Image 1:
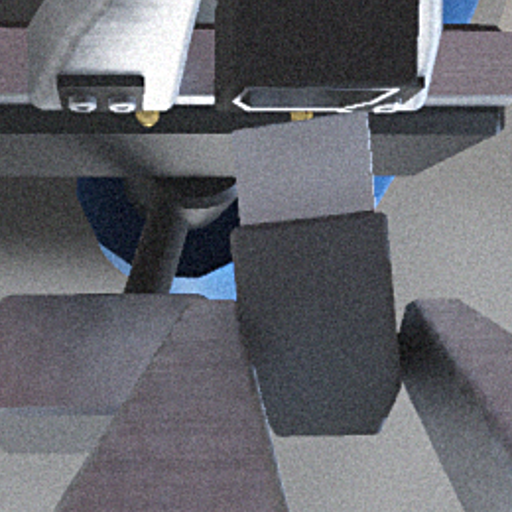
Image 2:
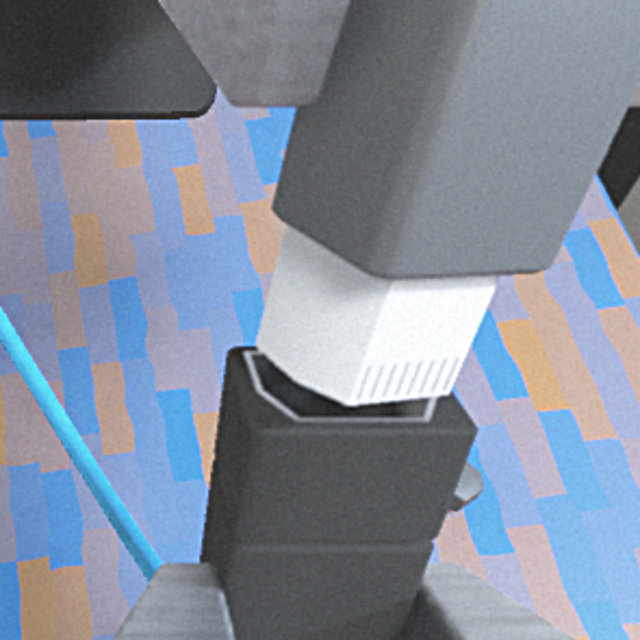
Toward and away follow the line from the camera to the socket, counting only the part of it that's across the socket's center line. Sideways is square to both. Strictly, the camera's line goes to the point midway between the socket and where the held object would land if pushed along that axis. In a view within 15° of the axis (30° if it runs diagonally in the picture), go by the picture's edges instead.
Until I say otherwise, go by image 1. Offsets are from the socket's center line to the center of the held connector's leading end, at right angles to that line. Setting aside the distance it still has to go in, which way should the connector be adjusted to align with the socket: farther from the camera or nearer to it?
Nearer
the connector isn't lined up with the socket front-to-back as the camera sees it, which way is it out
back, away from the camera
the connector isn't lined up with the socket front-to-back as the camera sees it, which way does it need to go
forward, toward the camera
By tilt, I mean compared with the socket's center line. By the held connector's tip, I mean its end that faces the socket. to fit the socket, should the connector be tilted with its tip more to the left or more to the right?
right
